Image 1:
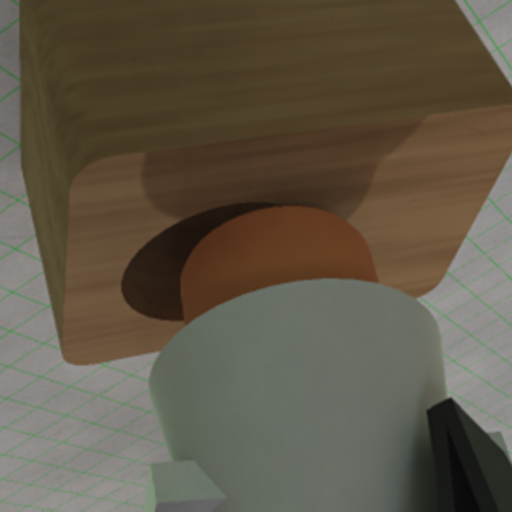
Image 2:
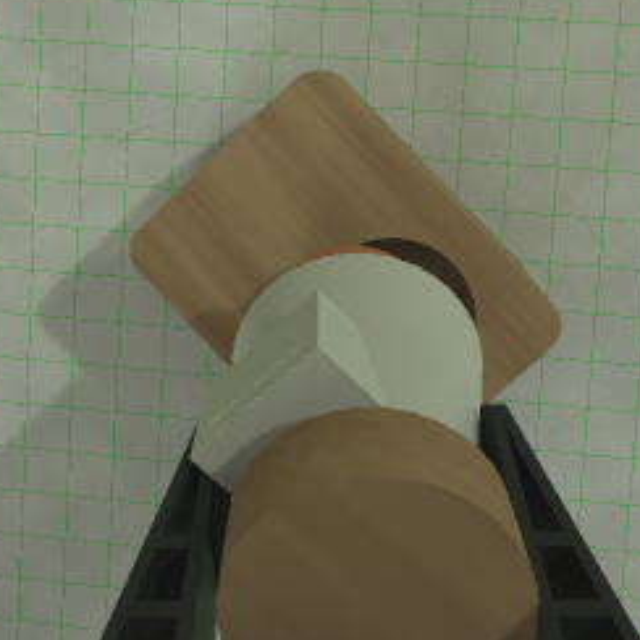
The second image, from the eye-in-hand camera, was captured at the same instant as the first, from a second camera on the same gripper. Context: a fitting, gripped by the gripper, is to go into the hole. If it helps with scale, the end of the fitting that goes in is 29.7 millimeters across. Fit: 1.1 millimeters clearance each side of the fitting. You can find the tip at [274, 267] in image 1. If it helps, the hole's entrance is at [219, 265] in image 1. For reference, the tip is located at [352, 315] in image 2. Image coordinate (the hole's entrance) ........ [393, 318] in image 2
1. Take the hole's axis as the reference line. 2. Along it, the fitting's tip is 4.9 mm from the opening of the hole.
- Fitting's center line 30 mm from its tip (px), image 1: [312, 442]
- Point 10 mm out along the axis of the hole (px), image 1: [238, 318]
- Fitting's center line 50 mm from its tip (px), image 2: [366, 492]
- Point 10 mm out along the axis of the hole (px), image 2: [394, 334]
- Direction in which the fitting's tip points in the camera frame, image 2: [0.03, -0.25, 0.97]
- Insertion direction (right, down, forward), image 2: [0.08, -0.06, 0.99]
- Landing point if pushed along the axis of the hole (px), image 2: [352, 307]
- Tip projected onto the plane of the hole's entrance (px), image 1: [264, 242]
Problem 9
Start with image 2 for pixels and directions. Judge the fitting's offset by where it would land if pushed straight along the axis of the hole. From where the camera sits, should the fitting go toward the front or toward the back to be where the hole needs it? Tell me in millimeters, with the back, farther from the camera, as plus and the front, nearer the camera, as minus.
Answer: +2.1 mm
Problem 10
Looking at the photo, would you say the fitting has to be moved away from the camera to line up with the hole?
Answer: Yes
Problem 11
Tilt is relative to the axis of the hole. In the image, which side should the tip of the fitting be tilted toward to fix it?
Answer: Right
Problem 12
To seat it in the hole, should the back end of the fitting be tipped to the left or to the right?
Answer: left
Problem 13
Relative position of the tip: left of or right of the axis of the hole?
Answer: Left
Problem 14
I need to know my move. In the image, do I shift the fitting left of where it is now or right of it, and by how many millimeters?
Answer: Right of it, 7.8 mm
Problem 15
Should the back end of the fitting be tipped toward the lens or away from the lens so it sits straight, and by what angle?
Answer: Toward the lens, 11°
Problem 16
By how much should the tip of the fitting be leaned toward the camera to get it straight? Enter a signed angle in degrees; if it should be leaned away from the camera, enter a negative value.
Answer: -11°
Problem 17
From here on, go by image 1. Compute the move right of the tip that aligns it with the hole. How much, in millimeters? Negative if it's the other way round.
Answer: -7.9
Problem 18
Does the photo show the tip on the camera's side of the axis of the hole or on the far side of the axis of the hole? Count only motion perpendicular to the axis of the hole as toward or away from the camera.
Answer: Camera's side
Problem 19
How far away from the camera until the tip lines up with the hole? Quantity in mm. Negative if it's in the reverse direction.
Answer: 1.6
